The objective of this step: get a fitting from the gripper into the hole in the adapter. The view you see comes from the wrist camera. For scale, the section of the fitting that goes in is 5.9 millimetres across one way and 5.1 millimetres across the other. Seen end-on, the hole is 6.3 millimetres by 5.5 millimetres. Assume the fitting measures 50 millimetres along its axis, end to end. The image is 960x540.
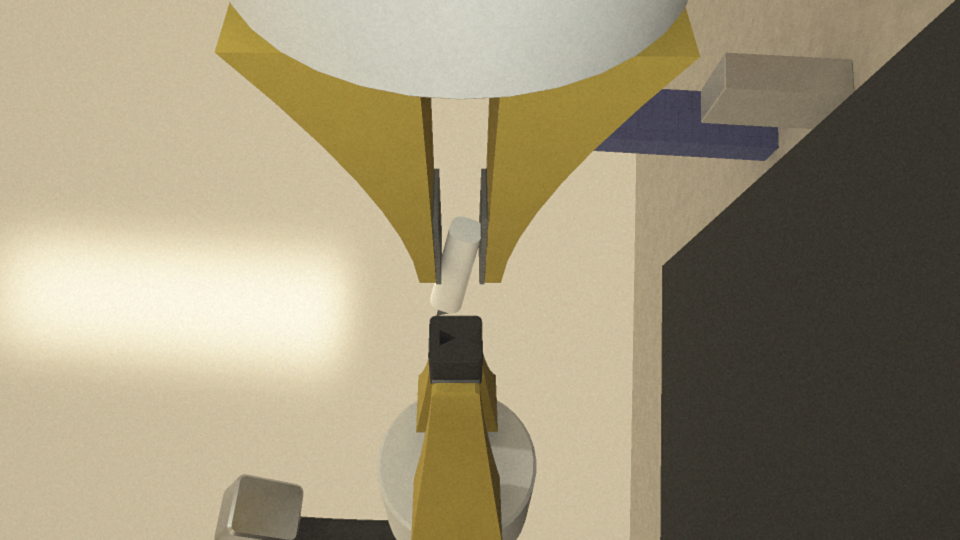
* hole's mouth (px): [445, 337]
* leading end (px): [444, 309]
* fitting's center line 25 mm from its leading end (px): [453, 274]
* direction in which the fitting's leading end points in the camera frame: [-0.16, 0.44, 0.88]
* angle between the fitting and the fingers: 9 degrees
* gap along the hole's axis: 13 mm
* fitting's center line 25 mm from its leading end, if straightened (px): [442, 258]
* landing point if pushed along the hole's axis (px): [444, 331]
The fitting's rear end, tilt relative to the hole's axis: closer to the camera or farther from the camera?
closer
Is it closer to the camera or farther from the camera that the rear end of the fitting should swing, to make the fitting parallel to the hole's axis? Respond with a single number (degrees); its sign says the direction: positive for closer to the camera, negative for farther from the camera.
-12
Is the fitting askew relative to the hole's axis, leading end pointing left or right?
left
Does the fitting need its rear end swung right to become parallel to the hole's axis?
no
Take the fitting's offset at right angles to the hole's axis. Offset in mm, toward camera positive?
-2 mm
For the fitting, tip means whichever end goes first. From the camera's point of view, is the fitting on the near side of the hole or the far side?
The far side.
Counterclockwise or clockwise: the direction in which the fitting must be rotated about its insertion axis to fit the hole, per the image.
counterclockwise
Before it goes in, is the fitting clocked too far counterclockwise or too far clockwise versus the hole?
clockwise
